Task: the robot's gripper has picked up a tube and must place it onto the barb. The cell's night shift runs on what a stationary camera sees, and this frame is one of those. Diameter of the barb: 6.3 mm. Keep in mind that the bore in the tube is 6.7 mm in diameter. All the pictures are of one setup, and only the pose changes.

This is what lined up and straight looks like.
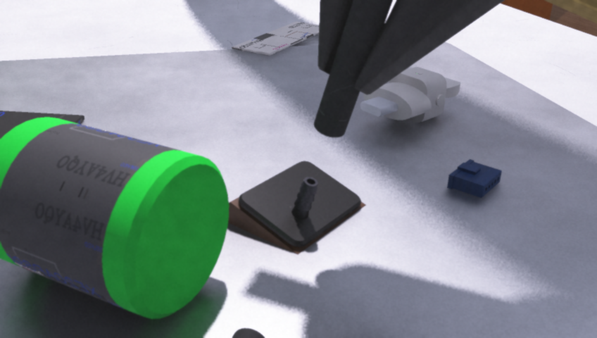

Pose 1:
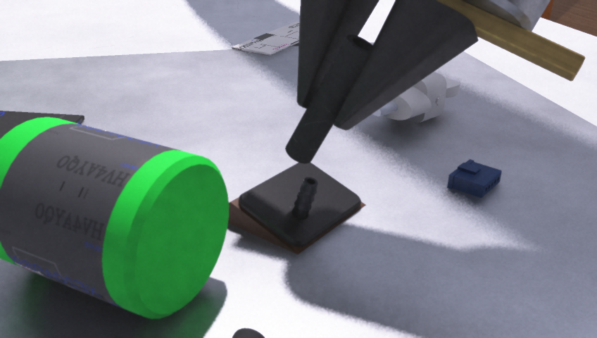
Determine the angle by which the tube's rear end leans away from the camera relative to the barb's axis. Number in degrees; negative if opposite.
2

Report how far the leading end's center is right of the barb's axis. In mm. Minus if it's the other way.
-7.1

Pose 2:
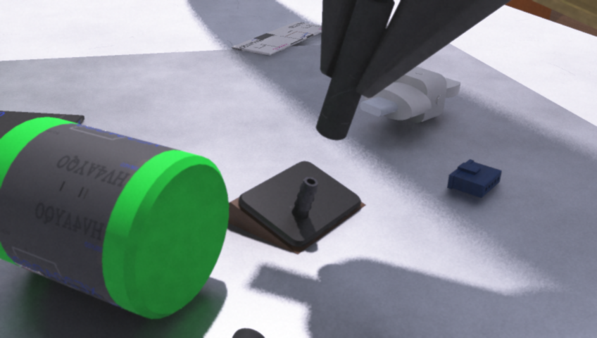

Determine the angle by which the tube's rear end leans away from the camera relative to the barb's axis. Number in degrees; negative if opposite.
0

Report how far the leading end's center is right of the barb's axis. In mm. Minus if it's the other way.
0.9

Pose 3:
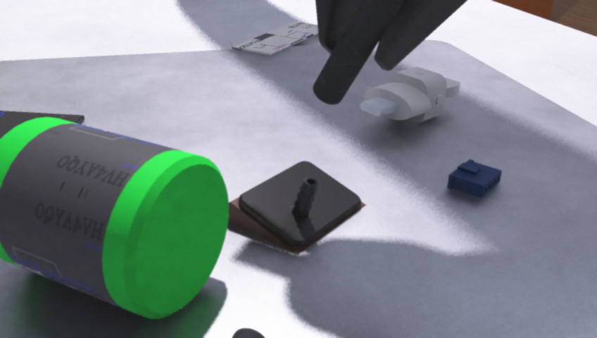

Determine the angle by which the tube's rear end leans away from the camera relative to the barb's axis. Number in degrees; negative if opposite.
-13

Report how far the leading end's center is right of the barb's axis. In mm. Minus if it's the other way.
-4.2

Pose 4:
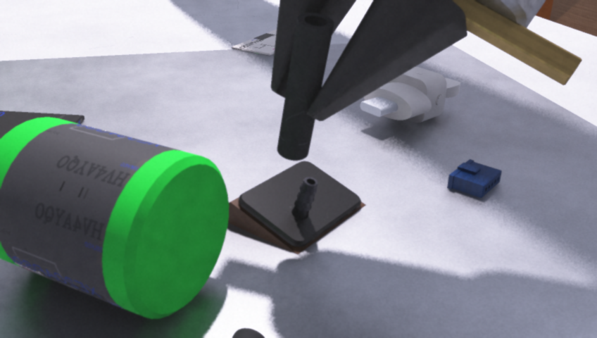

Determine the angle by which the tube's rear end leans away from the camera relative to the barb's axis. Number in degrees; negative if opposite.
-2

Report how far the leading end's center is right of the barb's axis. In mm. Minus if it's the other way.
-9.0

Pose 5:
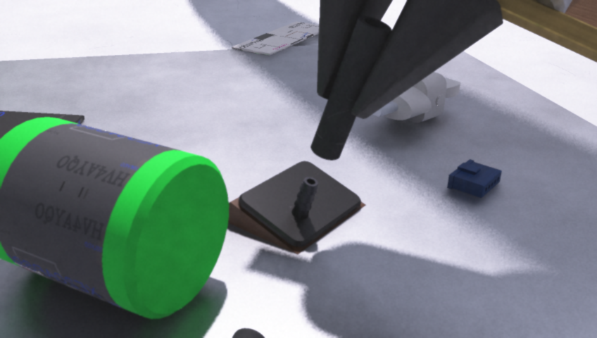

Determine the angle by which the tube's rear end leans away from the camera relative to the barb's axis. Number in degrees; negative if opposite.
5

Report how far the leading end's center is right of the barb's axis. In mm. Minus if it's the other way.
1.2
